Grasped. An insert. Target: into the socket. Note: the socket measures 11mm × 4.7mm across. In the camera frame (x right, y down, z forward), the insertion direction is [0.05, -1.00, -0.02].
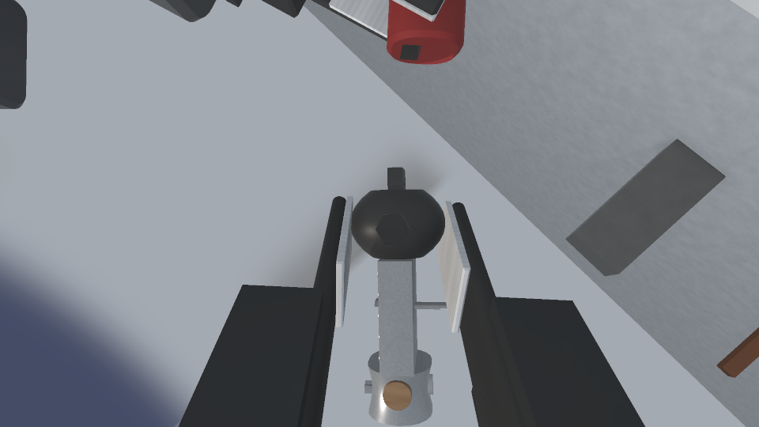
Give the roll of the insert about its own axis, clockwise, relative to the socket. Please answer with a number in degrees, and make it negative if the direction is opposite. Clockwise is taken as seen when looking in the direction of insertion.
-8

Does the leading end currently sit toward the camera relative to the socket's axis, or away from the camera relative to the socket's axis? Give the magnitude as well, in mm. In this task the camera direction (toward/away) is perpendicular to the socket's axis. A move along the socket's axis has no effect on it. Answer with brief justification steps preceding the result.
Leading end at [396, 168], socket at [410, 52]
Gap along the axis ≈ 30.0 mm
Pushed straight in, it lands at [402, 52]
Its miss has a component of 0.1 px away from the camera
Scale that way ≈ 1.34 px/mm
Offset = 0.1 / 1.34 = 0.1 mm
Answer: Away, 0.1 mm

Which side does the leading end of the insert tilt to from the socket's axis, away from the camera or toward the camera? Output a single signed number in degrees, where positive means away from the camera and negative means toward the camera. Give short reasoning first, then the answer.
If it were straight, the insert would be seen about 85° from end-on
It's seen about 85° from end-on
Its tail end leans 85 - 85 = 0°
Answer: 0

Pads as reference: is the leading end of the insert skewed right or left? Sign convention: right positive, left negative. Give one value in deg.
-4

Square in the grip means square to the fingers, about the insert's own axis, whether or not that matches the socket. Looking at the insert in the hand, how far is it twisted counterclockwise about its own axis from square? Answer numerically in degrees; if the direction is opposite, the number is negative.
8

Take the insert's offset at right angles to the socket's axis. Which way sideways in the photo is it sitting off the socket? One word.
left

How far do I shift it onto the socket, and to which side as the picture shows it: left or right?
1.9 mm to the right

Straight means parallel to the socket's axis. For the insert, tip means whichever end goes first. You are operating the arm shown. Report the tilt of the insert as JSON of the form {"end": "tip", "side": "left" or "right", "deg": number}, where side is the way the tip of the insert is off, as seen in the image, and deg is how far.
{"end": "tip", "side": "left", "deg": 4}

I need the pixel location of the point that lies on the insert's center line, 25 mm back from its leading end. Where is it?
[398, 265]

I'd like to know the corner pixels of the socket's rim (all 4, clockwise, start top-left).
[402, 44], [421, 45], [417, 60], [399, 59]

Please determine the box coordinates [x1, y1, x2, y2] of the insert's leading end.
[387, 167, 404, 170]

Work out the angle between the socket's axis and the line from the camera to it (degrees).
71 degrees

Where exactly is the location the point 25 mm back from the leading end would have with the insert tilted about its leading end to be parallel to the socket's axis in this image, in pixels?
[391, 264]

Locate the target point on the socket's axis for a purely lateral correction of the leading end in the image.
[404, 169]
